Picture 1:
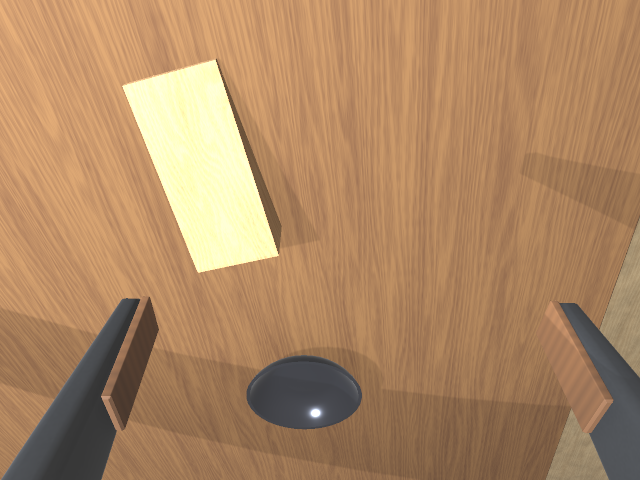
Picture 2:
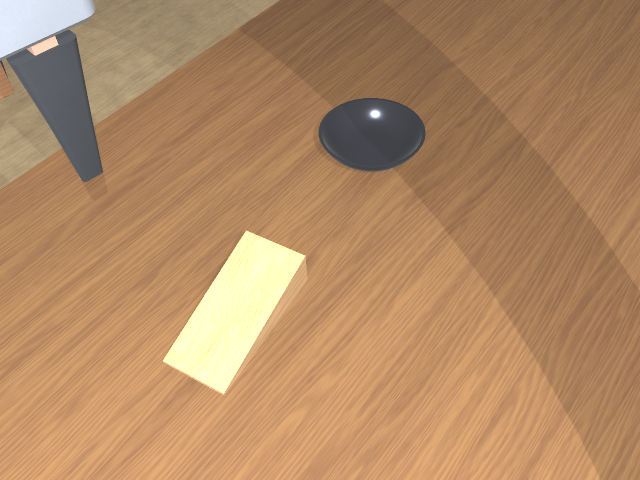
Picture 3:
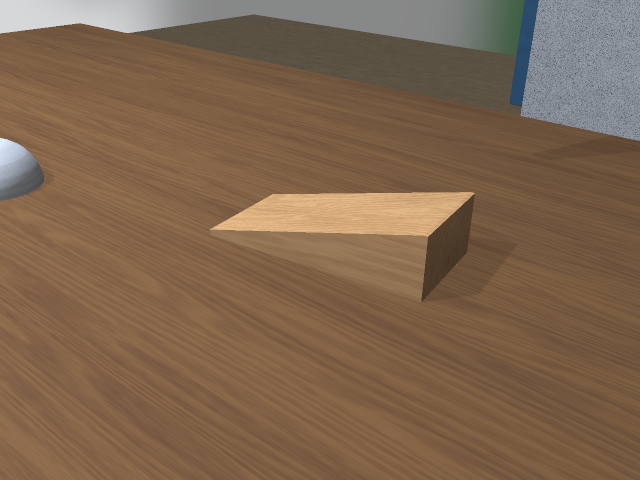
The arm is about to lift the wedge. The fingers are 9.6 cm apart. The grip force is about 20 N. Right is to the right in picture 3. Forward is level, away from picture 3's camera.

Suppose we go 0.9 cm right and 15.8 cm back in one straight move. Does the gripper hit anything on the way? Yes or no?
No
